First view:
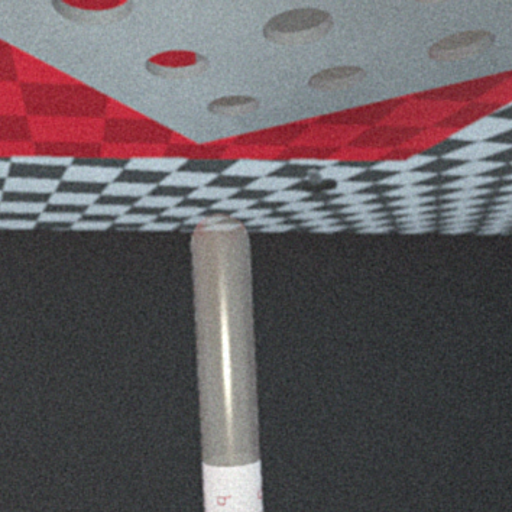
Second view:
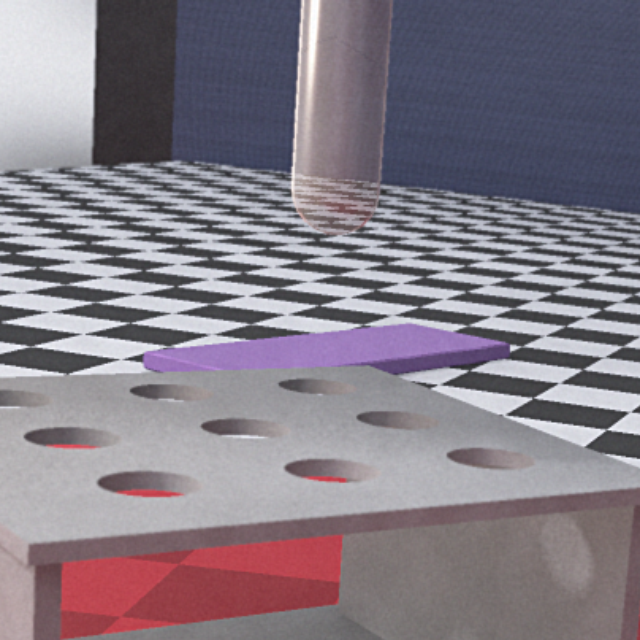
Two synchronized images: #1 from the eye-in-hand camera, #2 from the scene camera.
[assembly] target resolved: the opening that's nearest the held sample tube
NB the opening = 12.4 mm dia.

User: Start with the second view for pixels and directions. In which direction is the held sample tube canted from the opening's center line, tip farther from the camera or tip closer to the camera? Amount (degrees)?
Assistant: Farther, 1.2°
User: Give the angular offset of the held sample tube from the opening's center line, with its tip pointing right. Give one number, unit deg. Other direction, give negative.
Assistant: -0.1
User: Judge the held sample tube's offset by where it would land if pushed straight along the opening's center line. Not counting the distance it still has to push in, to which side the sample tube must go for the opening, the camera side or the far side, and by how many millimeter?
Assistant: To the camera side, 6 mm.
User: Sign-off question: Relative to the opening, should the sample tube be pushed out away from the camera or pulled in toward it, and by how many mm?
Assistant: In toward the camera, 6 mm
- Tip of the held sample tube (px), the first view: (218, 215)
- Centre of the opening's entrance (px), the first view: (177, 65)
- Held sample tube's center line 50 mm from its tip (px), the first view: (231, 472)
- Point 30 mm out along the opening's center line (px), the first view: (188, 221)
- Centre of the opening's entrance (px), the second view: (332, 470)
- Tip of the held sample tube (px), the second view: (333, 233)
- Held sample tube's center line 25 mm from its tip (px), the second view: (345, 31)
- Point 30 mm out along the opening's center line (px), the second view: (347, 236)
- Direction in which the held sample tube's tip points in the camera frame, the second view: [-0.10, 0.96, 0.25]
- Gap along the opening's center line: 30 mm
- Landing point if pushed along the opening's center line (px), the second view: (319, 458)
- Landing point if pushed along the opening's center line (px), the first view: (207, 59)
